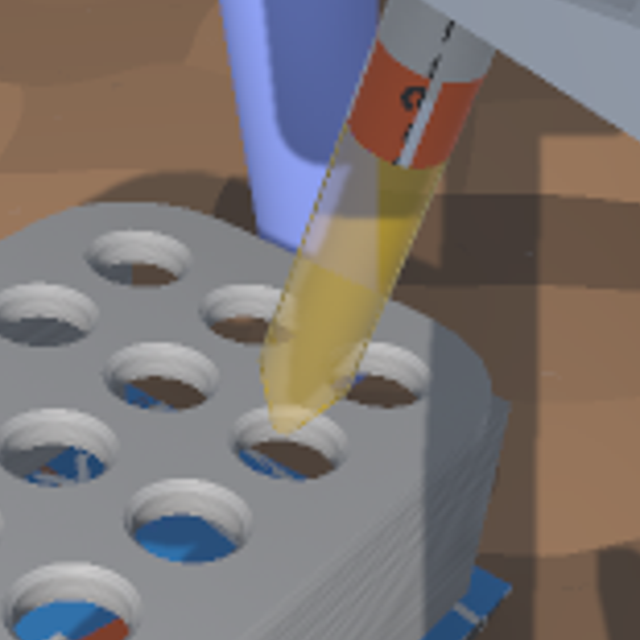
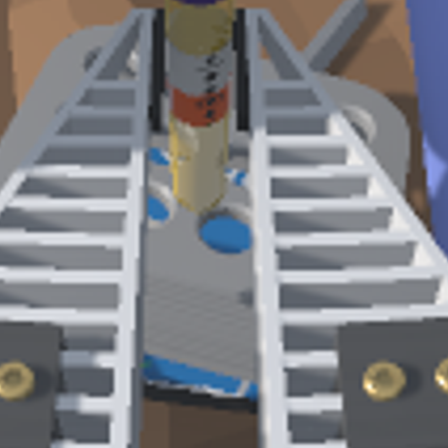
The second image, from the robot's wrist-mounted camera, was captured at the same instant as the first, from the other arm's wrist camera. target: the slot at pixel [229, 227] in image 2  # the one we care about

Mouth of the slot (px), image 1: [288, 441]
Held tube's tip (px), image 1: [283, 426]
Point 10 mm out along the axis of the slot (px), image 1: [297, 377]
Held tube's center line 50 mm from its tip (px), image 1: [415, 91]
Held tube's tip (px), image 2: [199, 208]
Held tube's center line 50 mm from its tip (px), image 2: [199, 86]
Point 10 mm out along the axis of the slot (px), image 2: [235, 200]
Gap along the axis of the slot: 8 mm
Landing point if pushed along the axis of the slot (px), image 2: [195, 230]
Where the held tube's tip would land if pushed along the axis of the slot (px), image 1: [276, 478]
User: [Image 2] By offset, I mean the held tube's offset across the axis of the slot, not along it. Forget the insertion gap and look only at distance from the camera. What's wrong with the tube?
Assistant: Too close to the camera.
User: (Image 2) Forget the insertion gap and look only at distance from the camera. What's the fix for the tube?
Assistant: Move it away from the camera.
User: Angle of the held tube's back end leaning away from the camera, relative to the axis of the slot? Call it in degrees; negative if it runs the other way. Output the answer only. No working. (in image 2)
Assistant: -13
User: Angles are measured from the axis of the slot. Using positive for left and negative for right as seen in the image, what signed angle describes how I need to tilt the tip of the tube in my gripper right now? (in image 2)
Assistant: 4°
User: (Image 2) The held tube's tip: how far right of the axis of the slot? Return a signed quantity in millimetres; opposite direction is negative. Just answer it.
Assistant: -7
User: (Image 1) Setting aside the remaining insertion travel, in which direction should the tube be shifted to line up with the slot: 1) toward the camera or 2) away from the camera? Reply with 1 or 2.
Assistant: 2
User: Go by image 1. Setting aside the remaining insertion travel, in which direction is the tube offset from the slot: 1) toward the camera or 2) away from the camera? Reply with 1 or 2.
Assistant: 1
